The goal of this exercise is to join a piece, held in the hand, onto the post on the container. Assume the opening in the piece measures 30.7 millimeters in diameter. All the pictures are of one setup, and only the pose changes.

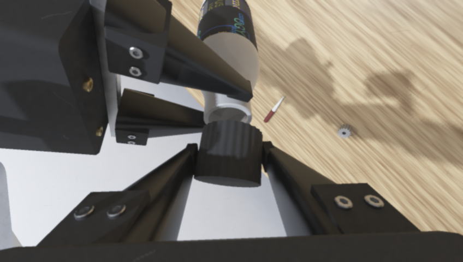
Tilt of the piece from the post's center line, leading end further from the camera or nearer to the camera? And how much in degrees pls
nearer, 7°
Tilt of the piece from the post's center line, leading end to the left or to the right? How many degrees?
right, 8°
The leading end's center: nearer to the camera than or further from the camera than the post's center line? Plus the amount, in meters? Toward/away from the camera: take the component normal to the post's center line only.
further, 0.001 m
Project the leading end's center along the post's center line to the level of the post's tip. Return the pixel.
[231, 120]
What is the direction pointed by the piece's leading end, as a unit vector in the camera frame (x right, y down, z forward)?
[0.10, -0.91, 0.39]
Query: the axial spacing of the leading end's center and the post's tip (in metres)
0.010 m

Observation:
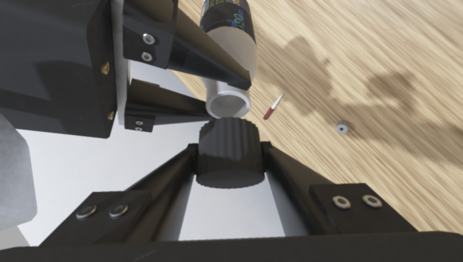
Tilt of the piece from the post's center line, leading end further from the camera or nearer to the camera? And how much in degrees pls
0°
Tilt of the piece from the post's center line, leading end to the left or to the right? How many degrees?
0°
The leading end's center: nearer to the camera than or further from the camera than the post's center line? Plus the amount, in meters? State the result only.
0.000 m
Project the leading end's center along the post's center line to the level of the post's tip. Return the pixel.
[228, 107]
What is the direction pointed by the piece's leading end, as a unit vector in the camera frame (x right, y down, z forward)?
[-0.03, -0.86, 0.51]
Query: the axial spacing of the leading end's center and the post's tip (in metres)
0.021 m

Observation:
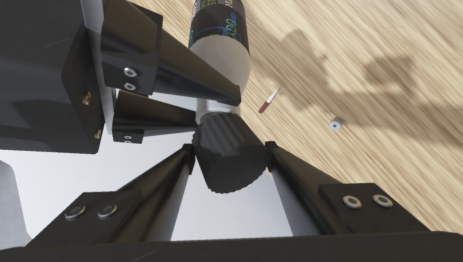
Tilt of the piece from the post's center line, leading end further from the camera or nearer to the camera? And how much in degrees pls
further, 24°
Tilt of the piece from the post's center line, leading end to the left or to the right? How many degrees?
left, 21°
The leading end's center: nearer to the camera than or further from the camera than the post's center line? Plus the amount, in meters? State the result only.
nearer, 0.003 m
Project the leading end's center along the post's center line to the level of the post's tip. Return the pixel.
[220, 119]
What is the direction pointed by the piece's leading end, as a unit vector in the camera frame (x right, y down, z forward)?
[-0.41, -0.60, 0.69]
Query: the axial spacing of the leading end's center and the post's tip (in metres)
0.013 m

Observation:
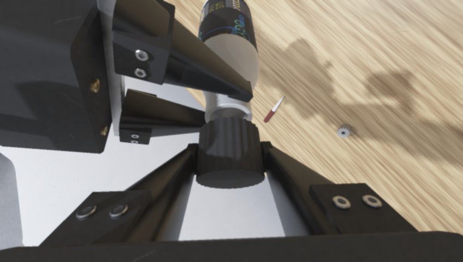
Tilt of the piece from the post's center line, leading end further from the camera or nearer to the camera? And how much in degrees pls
0°
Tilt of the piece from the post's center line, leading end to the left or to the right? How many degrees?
0°
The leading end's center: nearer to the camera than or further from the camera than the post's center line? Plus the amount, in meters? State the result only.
0.000 m
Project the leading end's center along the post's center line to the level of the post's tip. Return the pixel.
[228, 119]
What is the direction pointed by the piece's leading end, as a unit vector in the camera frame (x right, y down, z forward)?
[-0.03, -0.86, 0.51]
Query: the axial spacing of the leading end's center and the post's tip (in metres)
0.011 m

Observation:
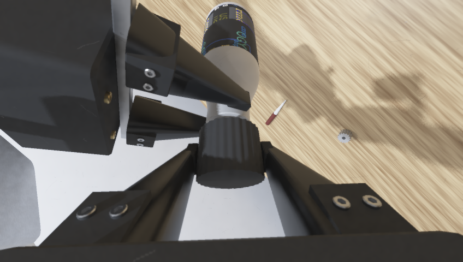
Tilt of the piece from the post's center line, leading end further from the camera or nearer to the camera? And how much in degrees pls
0°
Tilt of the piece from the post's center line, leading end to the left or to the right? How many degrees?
left, 2°
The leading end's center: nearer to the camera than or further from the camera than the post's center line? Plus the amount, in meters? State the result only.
nearer, 0.008 m
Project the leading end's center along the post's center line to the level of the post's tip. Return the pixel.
[229, 119]
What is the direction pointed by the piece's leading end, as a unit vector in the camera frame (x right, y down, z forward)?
[-0.03, -0.86, 0.51]
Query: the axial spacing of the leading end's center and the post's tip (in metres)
0.011 m

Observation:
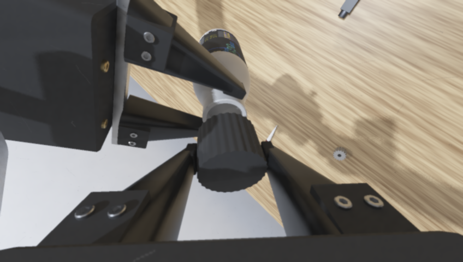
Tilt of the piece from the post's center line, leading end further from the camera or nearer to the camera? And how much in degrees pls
further, 2°
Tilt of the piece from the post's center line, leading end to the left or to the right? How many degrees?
left, 3°
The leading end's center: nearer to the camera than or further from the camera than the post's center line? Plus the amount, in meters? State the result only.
further, 0.002 m
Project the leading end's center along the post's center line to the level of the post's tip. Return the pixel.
[225, 121]
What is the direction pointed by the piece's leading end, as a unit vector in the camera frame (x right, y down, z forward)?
[-0.14, -0.68, 0.72]
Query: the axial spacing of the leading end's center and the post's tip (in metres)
0.014 m

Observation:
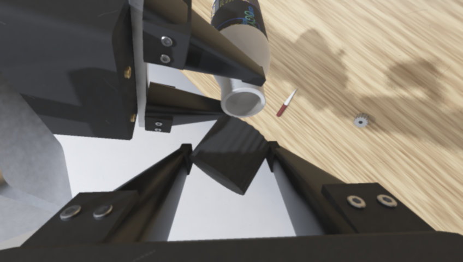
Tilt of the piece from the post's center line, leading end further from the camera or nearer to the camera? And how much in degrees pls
0°
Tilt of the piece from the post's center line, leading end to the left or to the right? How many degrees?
right, 35°
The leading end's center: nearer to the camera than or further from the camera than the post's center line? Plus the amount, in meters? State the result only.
0.000 m
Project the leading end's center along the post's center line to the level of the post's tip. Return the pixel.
[240, 104]
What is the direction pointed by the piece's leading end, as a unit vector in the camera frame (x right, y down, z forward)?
[0.54, -0.75, 0.38]
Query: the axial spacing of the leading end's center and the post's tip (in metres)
0.024 m

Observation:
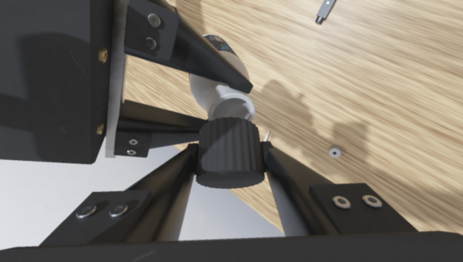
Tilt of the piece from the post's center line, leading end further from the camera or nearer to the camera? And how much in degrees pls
nearer, 17°
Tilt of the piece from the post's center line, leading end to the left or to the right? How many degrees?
right, 14°
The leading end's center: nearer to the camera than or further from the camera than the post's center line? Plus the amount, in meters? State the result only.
further, 0.005 m
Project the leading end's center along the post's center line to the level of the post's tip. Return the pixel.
[226, 125]
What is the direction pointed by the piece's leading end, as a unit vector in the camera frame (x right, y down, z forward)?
[-0.03, -0.86, 0.51]
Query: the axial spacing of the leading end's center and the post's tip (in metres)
0.010 m
